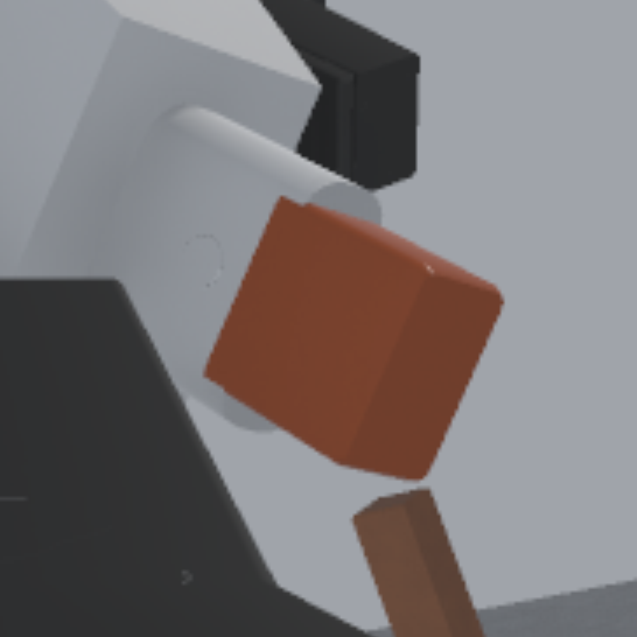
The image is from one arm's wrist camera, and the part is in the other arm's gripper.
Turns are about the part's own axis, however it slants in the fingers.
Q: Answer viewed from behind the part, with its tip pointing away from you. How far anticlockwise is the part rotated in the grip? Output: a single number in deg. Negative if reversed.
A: +31
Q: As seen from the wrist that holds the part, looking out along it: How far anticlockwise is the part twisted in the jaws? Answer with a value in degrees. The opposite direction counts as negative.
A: +31
